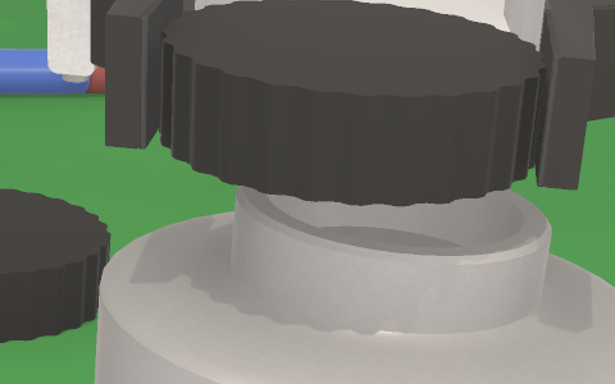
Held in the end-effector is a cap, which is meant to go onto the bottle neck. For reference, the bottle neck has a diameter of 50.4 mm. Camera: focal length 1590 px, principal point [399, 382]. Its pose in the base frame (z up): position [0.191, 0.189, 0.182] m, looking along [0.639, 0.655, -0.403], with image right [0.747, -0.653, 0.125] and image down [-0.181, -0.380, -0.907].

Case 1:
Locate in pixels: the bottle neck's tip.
[395, 202]
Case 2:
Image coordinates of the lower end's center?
[348, 142]
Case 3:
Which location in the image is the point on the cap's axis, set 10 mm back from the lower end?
[352, 78]
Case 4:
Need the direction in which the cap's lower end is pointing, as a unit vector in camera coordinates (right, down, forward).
[-0.08, 0.90, 0.43]
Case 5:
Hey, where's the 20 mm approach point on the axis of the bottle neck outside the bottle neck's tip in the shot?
[411, 78]
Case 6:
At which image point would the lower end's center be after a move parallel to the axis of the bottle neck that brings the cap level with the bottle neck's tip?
[341, 200]
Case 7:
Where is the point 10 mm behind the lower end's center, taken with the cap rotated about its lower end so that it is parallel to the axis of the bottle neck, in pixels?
[355, 78]
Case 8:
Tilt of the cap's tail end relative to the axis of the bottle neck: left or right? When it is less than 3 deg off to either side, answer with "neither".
neither
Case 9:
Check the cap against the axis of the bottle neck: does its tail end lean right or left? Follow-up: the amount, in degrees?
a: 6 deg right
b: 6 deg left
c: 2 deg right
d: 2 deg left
d
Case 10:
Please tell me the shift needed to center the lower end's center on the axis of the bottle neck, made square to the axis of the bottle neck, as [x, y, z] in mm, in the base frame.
[8.1, -3.8, 0.0]
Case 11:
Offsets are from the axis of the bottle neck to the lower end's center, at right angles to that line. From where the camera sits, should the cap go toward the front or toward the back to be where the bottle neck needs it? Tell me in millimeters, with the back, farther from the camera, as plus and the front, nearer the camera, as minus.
+3 mm
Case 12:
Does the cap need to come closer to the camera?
No.
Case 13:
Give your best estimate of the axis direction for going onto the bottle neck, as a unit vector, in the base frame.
[0.00, 0.00, -1.00]
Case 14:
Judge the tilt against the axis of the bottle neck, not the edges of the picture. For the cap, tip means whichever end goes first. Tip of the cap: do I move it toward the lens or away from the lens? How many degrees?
Toward the lens, 2°
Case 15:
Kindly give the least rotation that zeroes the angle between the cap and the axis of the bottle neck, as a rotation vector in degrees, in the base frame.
[0, 3, 0]
